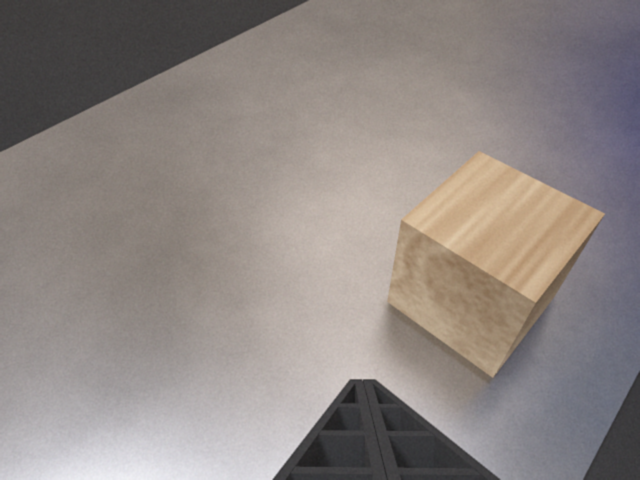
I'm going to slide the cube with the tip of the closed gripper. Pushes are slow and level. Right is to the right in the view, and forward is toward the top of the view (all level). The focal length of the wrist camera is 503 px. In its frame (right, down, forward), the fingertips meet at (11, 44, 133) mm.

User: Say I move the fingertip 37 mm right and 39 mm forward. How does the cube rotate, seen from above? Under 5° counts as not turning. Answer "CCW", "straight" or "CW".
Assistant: straight

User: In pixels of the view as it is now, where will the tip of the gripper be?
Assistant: (475, 285)
